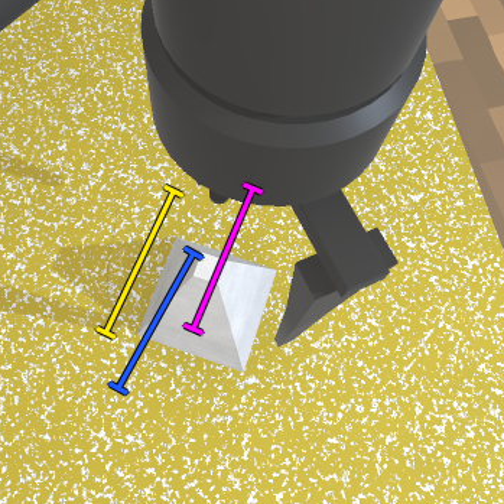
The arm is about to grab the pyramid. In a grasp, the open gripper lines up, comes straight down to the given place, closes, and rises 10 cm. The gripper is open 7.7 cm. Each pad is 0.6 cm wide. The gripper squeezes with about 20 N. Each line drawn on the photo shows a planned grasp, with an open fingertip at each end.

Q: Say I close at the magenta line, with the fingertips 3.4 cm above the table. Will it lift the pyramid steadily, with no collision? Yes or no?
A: Yes
